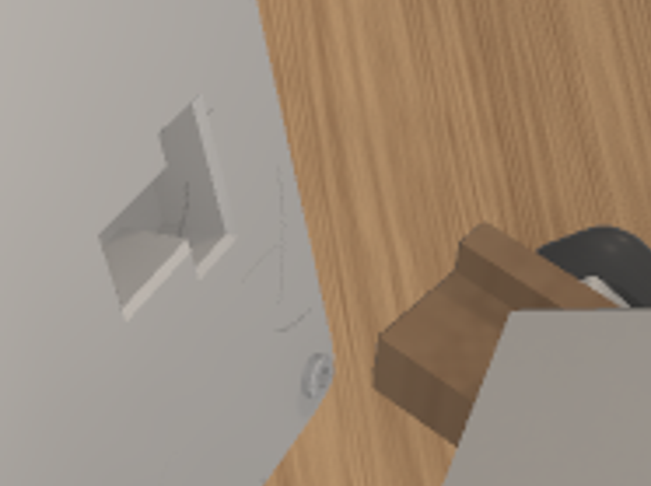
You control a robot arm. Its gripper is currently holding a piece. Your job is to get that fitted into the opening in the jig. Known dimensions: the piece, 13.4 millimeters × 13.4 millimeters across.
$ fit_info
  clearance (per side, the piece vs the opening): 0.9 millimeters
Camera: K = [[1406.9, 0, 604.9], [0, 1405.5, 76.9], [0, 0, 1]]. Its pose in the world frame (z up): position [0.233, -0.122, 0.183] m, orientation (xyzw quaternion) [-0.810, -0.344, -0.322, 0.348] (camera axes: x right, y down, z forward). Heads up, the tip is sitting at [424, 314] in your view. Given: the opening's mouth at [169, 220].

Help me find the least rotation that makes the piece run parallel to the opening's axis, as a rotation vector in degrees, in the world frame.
[-12, -15, 7]
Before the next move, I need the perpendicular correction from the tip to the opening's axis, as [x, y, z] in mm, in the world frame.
[-4.1, 0.3, 2.6]
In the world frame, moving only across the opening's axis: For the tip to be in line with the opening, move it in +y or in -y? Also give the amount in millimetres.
0 mm
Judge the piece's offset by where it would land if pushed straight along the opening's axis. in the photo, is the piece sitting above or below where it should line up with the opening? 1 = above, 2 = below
2
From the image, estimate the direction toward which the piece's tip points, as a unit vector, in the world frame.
[-0.72, 0.23, -0.65]
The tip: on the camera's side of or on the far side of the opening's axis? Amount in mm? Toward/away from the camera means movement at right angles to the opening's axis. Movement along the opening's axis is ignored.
3 mm to the far side
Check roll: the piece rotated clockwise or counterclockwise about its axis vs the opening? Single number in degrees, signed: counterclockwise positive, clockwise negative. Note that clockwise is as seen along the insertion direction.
-1
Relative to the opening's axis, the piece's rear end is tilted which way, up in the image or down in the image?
down
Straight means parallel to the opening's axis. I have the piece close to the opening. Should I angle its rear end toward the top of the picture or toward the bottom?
Top
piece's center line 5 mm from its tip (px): [470, 345]
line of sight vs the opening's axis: 56 degrees
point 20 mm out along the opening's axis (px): [368, 258]
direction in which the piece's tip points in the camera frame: [-0.82, -0.47, 0.34]
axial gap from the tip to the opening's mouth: 25 mm
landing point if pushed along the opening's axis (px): [179, 264]
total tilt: 21 degrees
